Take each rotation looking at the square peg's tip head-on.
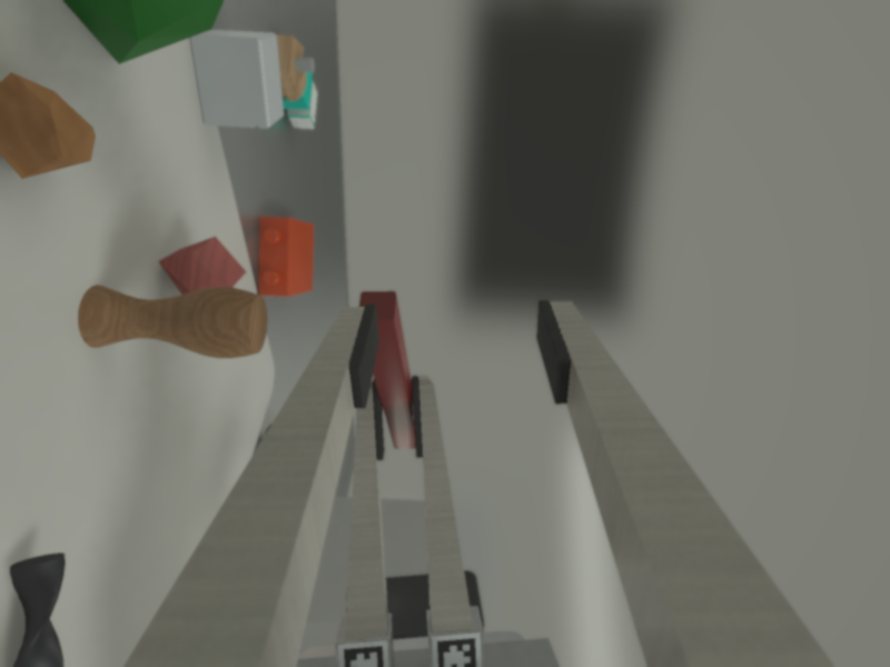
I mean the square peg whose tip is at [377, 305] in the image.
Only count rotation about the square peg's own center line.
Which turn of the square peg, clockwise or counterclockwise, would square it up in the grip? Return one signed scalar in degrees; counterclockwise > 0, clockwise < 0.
5
